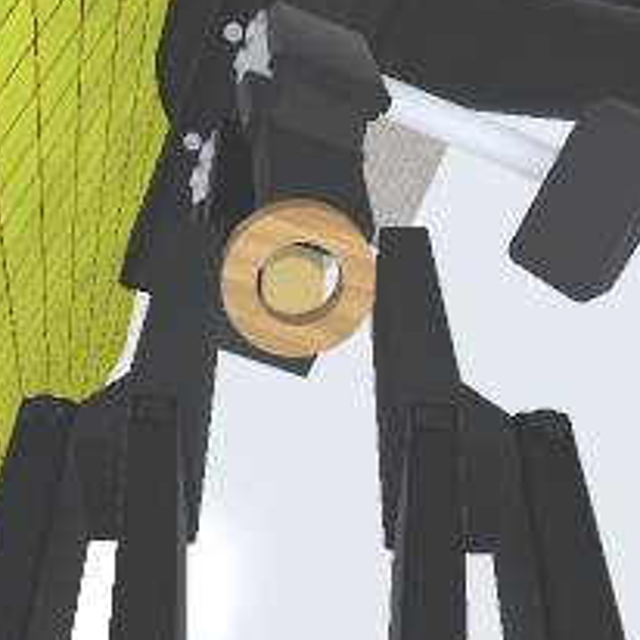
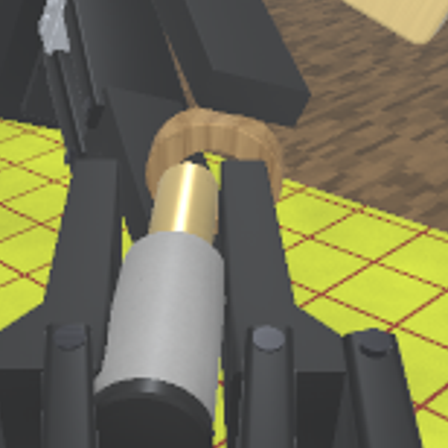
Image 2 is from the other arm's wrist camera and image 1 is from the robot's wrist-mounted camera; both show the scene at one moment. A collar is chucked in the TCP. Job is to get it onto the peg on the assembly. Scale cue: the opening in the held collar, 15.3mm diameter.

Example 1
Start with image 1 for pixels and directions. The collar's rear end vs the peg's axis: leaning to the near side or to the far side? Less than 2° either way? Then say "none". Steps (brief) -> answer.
Leading end at (295, 273)
10 mm back along its center line: (302, 291)
If it were straight, that would be at (295, 291)
The difference has a component of 0.0 px to the near side
At about 5.57 px/mm, that's 0.0 / 5.57 = 0.0 mm
Its rear end leans asin(0.0 / 10) = 0° that way
=> none

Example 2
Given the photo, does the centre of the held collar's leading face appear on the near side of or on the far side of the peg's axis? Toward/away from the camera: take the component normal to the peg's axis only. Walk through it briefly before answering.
Image 1: leading end at (295, 273), peg at (293, 287)
Image 2: leading end at (213, 181), peg at (188, 189)
Let g be the gap along the axis, d the offset away from image 1's camera, and s the offset to the right in image 1
s ≈ 0.3 mm
In image 1 it looks -2.5 mm out along the axis: 0.32 g + 0.95 d = -2.5
In image 2 it looks 2.3 mm out along the axis: 0.52 g + 0.2 d + 0.83 s = 2.3
Solving: g = 5.7 mm, d = -4.5 mm
=> Near side

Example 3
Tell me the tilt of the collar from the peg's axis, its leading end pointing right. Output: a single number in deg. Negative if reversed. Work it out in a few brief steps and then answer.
Leading end at (295, 273)
10 mm back along its center line: (302, 291)
If it were straight, that would be at (295, 291)
The difference has a component of 7.4 px right
At about 5.89 px/mm, that's 7.4 / 5.89 = 1.3 mm
Its rear end leans asin(1.3 / 10) = 7° that way, so its leading end points left
=> -7
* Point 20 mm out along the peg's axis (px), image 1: (291, 325)
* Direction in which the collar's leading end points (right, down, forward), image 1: [-0.10, -0.36, 0.93]
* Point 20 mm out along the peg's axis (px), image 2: (196, 140)
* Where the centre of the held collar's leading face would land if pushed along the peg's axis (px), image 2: (211, 196)
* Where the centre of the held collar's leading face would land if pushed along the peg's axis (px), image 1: (295, 263)

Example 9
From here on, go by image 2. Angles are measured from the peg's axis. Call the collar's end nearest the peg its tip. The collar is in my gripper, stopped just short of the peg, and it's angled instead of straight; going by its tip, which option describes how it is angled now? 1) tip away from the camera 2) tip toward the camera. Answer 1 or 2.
1

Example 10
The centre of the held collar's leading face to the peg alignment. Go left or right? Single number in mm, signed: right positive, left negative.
-4.6
